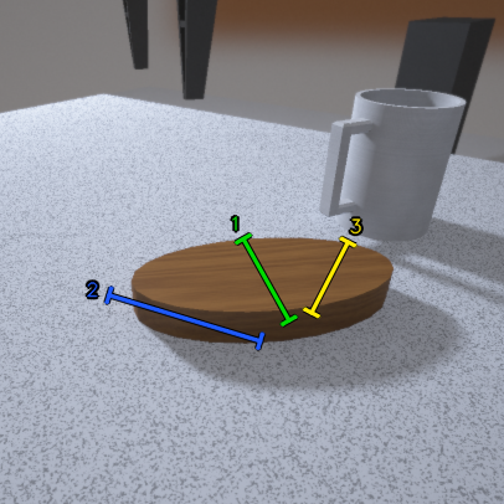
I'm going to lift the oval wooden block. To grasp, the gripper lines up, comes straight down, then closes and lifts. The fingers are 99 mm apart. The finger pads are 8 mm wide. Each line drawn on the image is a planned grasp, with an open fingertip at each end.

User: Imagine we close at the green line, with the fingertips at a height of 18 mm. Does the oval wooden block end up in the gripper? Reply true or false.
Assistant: true
